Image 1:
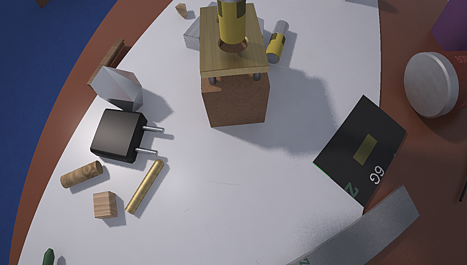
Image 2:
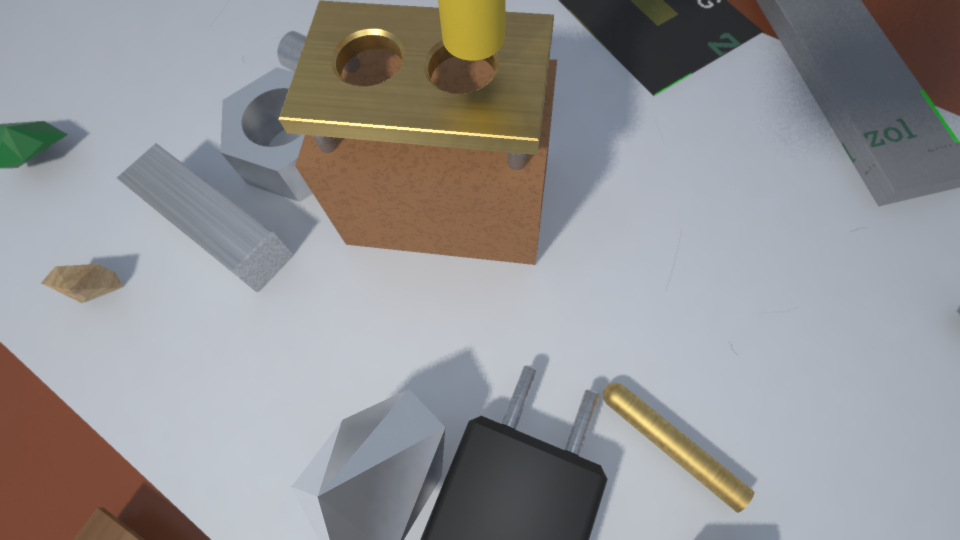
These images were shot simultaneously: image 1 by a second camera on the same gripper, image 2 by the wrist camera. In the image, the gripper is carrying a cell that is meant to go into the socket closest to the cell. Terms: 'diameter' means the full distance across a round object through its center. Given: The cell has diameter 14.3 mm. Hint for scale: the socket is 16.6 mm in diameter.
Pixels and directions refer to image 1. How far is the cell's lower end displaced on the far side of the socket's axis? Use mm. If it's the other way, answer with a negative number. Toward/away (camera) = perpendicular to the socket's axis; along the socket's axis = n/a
-3.6

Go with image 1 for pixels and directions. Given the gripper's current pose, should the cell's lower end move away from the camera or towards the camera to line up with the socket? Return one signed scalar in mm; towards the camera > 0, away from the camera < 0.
-3.6

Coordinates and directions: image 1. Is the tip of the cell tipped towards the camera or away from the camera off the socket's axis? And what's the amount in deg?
Away, 1 deg

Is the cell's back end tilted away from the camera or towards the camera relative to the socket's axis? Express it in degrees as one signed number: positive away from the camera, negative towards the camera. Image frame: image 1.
-1

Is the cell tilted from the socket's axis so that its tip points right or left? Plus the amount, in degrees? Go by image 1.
Left, 1 deg
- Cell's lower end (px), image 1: [232, 35]
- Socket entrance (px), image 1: [233, 42]
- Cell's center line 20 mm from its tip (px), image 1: [231, 8]
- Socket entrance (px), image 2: [461, 63]
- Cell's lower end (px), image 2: [473, 37]
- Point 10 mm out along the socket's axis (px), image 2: [457, 31]
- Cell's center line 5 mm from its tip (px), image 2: [472, 20]
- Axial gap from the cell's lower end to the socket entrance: 8.6 mm
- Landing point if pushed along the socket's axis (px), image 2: [476, 65]
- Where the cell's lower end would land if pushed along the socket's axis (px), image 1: [233, 46]

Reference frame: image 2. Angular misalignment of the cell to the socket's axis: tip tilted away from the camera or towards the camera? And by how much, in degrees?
0 deg
